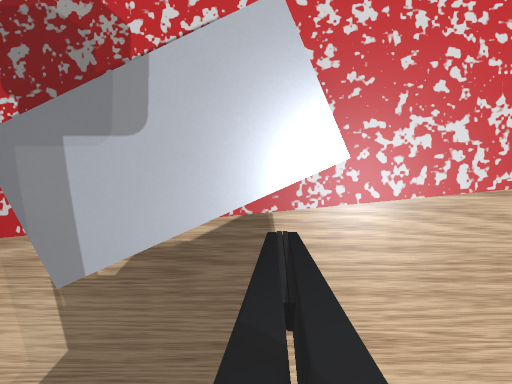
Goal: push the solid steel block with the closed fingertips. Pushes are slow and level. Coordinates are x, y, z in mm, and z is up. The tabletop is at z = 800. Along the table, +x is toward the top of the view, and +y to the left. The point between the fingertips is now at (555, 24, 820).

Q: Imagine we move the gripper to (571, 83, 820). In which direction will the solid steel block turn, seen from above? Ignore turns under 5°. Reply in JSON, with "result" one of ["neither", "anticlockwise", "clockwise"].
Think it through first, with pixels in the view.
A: The push goes from (281, 245) to (123, 204).
In the view, it goes mostly left.
The center of mass is at (183, 146). Projected to the push's height, it's at (188, 146).
The push's line passes below the center of mass.
Pushing left, below the center of mass, turns it clockwise.
Answer: {"result": "clockwise"}

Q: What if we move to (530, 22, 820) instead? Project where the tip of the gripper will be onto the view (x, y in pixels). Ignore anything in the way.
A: (283, 308)

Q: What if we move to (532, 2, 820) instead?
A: (336, 301)

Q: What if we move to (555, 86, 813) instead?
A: (123, 240)

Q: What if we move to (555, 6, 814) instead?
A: (324, 241)

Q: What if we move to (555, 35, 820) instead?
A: (252, 245)
